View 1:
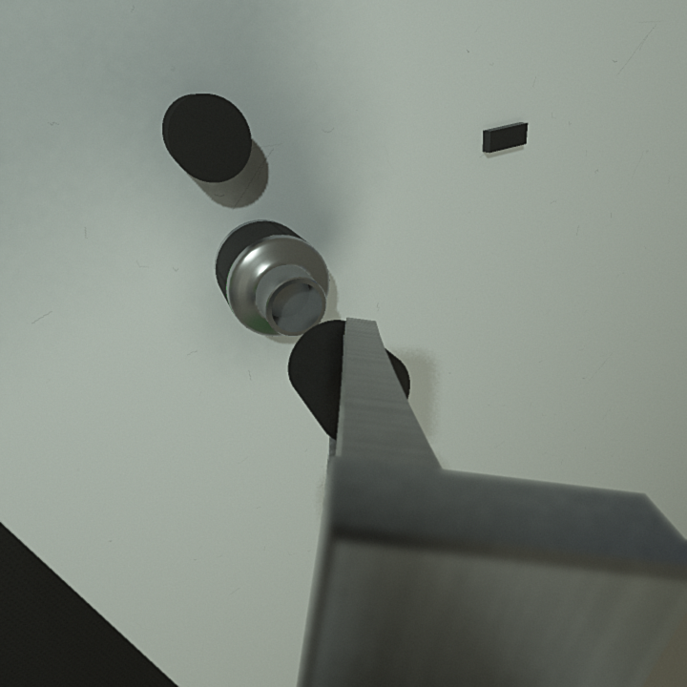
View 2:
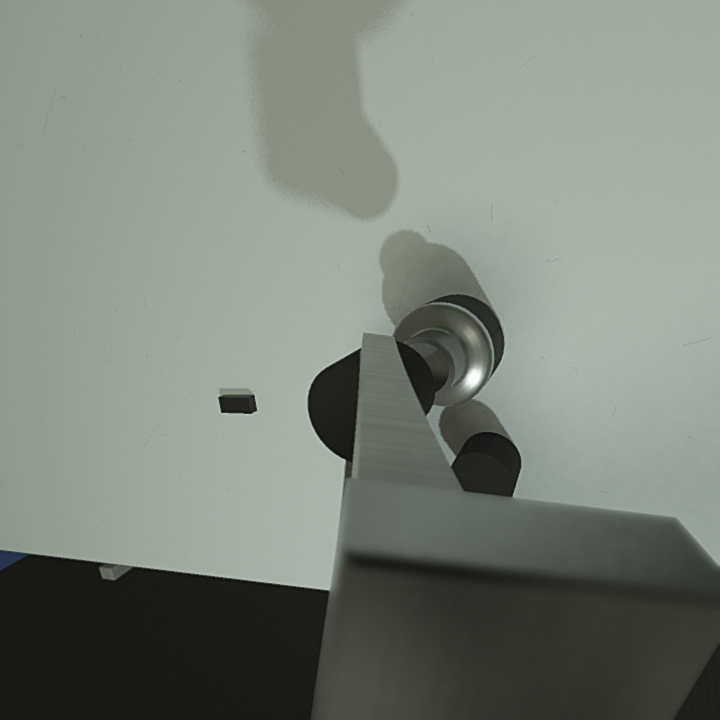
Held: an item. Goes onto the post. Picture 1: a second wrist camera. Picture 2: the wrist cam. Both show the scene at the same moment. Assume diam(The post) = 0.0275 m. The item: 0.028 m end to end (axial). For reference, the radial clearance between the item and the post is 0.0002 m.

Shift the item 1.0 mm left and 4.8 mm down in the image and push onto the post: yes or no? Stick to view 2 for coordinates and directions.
No. Swing the item's tail end 3 degrees up in the image, pivoting on its leading end. Then make that move, and slide it straight on.
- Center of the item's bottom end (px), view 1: (330, 361)
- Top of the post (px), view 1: (297, 308)
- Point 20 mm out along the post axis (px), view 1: (313, 327)
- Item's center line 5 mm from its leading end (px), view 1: (335, 367)
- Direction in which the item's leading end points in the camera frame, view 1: [-0.43, -0.39, 0.82]
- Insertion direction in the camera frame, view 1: [-0.40, -0.44, 0.80]
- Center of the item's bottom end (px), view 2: (390, 384)
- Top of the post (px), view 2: (422, 368)
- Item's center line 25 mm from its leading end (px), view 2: (357, 411)
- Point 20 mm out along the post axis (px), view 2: (406, 382)
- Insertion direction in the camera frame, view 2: [0.43, -0.24, 0.87]
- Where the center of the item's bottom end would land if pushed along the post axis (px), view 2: (425, 358)
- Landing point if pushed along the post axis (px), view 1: (295, 318)
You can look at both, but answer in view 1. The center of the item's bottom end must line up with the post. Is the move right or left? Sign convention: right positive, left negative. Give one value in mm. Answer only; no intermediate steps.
1.0
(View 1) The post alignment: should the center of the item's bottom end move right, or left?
Right
